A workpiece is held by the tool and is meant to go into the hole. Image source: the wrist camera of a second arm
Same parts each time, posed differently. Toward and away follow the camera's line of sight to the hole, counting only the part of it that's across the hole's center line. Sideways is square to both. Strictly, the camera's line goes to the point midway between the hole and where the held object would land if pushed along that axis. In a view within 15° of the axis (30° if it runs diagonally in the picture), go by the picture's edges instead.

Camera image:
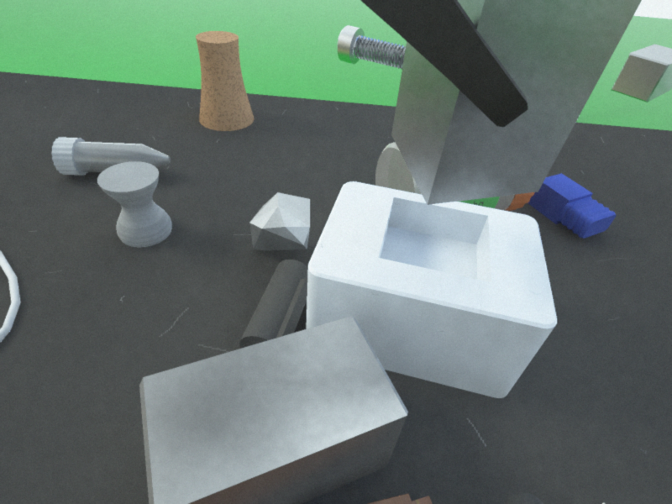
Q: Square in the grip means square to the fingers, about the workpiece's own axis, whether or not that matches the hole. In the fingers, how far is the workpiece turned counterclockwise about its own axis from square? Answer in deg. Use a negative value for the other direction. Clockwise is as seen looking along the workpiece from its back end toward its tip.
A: 26.2

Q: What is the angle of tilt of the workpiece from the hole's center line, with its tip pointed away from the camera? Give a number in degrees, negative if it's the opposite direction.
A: 7.0

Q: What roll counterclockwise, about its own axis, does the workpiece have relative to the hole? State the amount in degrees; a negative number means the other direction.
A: 26.2

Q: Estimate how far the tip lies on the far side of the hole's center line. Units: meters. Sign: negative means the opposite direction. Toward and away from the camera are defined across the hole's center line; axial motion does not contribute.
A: 0.0001
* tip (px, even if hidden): (459,164)
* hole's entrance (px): (437,235)
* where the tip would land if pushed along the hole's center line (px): (437,235)

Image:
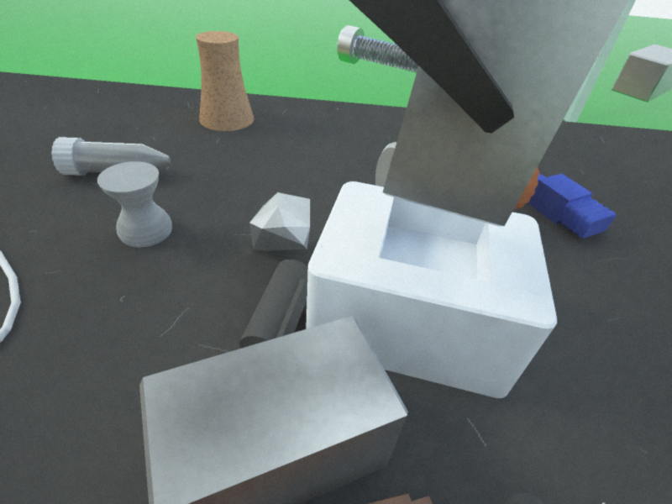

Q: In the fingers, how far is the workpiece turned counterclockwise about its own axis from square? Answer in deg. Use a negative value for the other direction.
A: -0.1

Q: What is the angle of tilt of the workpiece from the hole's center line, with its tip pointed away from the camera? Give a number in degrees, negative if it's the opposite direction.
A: -3.8

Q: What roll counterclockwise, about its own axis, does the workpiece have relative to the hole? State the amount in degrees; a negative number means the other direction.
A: 0.0

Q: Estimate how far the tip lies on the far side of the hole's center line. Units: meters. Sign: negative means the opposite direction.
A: -0.0071
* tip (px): (443,183)
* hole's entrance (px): (437,235)
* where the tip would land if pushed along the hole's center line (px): (425,245)

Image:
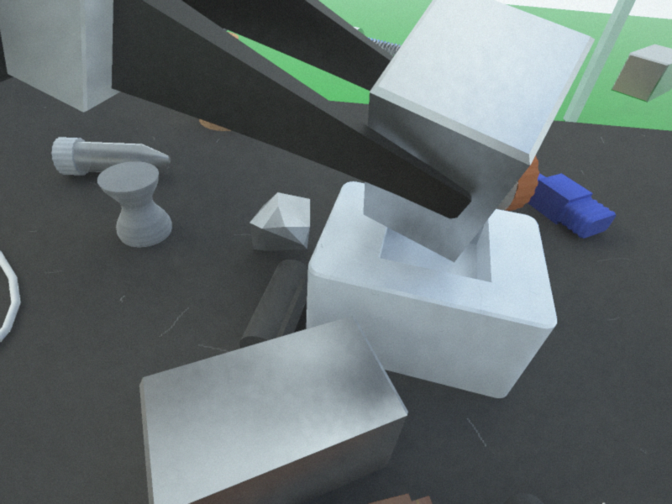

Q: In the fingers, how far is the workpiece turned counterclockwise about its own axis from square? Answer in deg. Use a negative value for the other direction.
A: -16.3

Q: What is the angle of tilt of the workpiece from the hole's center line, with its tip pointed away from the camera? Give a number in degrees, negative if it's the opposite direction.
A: 29.2

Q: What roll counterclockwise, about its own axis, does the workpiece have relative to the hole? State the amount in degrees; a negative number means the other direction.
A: -16.6

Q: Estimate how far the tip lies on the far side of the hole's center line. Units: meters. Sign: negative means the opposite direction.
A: 0.0028
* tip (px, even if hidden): (430,199)
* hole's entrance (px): (437,235)
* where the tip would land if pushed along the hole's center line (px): (422,226)

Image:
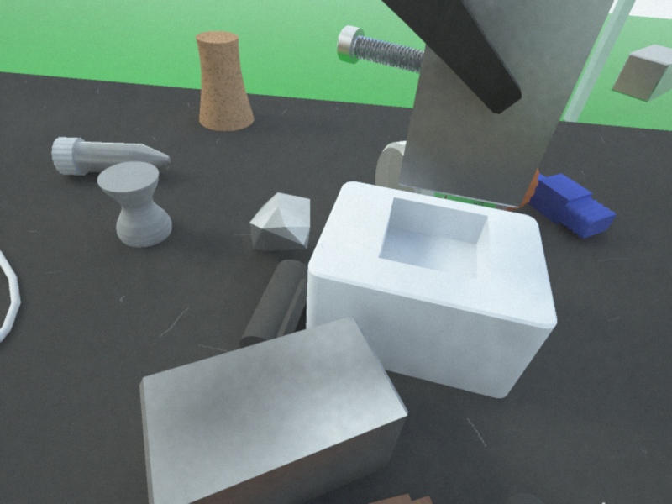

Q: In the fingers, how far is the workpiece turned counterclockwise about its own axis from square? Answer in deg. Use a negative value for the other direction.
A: 0.0

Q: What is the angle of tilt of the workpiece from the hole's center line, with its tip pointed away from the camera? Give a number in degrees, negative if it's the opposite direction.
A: 0.0

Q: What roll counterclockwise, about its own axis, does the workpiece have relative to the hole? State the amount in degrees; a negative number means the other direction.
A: 0.0

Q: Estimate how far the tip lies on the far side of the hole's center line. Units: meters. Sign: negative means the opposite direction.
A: 0.0000
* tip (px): (457,168)
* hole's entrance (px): (437,235)
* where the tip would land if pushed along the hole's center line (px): (437,235)

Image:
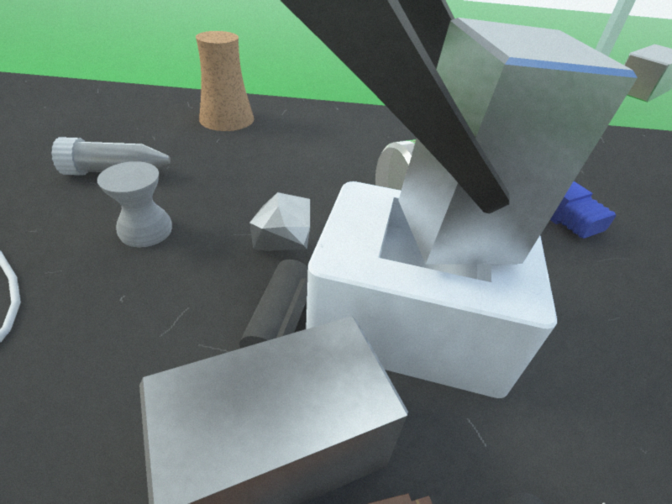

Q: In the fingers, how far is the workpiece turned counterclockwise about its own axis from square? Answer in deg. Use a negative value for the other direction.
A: 27.2

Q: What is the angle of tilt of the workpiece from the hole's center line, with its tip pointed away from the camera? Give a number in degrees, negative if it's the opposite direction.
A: -1.5

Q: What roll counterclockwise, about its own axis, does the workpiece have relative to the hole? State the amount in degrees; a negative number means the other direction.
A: 22.2
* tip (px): (455,232)
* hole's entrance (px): (437,235)
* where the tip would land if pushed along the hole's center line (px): (453,237)

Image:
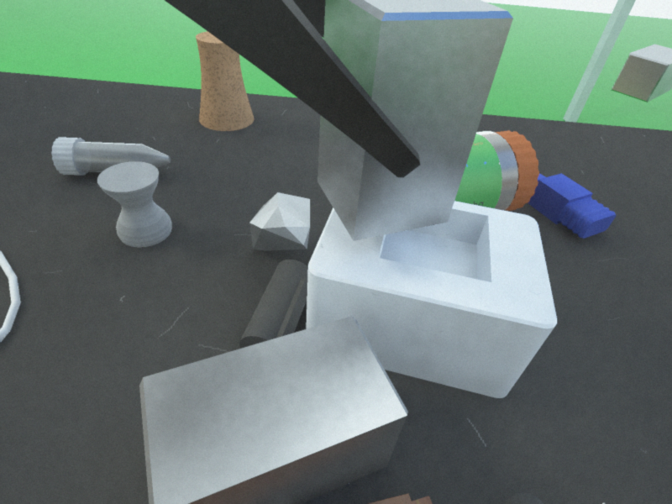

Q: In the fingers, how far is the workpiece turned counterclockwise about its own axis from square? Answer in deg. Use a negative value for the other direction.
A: 26.1

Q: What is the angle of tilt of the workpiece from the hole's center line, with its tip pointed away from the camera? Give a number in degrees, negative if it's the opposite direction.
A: 0.0

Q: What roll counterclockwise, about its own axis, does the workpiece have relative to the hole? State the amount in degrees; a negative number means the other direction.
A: 34.7
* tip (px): (379,203)
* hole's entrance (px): (437,235)
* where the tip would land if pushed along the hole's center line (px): (375,224)

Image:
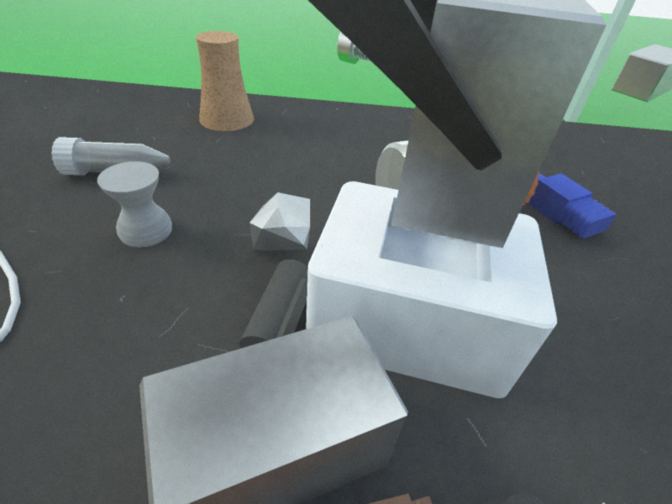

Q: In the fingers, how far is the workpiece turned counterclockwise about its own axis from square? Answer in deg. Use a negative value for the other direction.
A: 0.0

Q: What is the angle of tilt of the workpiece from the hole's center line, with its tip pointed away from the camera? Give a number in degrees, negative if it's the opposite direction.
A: 0.1

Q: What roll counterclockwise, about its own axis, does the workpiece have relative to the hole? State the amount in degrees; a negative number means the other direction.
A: 0.0
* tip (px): (447,208)
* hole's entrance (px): (437,235)
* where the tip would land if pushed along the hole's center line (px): (438,235)

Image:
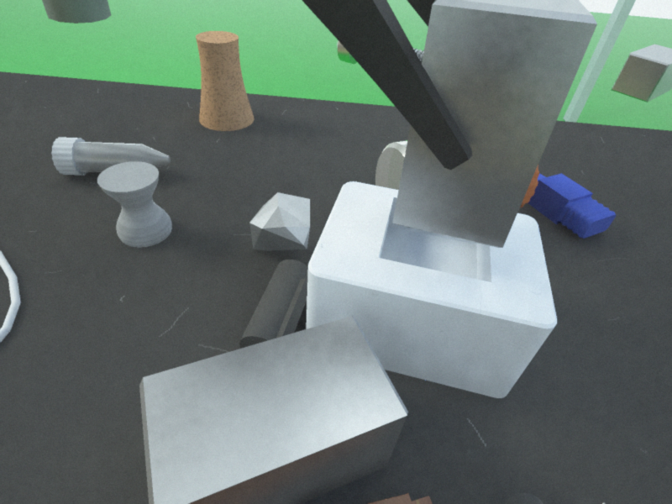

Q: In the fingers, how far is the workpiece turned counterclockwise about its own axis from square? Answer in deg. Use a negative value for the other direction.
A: 17.0

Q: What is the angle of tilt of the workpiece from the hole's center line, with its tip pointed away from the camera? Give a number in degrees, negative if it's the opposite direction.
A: -1.5

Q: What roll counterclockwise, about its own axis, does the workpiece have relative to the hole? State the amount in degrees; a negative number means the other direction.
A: -3.3

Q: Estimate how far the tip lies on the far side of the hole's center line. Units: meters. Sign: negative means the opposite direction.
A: 0.0017
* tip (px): (450,209)
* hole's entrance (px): (437,235)
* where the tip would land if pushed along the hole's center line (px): (442,233)
